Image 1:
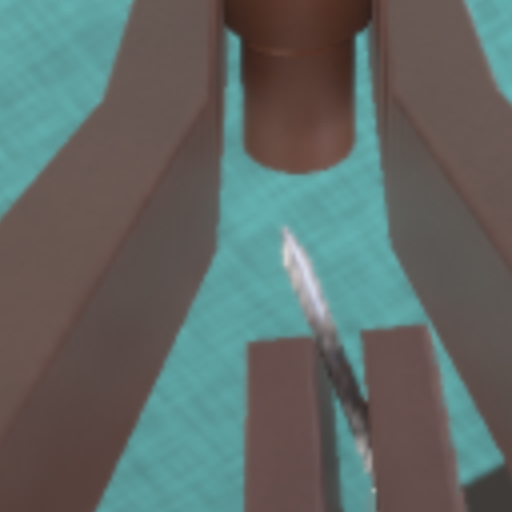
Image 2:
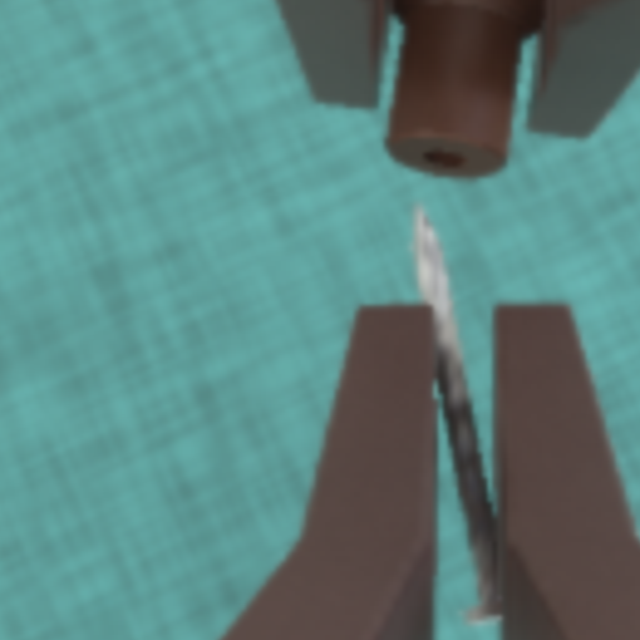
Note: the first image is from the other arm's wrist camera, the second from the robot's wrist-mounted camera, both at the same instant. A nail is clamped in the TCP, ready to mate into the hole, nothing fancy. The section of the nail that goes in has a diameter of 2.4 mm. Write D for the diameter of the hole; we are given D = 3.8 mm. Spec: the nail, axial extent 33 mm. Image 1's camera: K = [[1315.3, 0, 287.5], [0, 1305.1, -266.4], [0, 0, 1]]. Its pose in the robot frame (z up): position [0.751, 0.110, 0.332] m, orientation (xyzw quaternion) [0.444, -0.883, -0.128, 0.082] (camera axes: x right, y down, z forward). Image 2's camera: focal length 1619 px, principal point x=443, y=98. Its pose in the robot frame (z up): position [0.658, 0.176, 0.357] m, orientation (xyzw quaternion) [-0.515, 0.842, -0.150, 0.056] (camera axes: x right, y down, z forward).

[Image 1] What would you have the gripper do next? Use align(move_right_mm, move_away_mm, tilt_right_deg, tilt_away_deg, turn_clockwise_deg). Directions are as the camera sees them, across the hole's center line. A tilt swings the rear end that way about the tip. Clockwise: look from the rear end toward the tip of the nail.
align(1.6, 4.4, -18, 1, 0)
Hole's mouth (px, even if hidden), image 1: x=298, y=144
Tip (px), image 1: x=282, y=226
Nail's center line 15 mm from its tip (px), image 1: x=334, y=357
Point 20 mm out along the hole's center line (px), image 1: x=301, y=323
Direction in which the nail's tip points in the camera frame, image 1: [-0.33, -0.92, -0.21]
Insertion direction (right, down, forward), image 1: [-0.01, -0.97, -0.25]
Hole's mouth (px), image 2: x=445, y=159
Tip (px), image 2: x=418, y=205
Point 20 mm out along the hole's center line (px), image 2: x=411, y=389
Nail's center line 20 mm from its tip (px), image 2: x=464, y=447
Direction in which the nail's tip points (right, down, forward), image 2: [-0.19, -0.91, 0.37]
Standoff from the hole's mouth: 5.8 mm
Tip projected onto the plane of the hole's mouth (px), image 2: x=428, y=139
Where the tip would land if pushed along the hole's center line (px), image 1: x=282, y=171
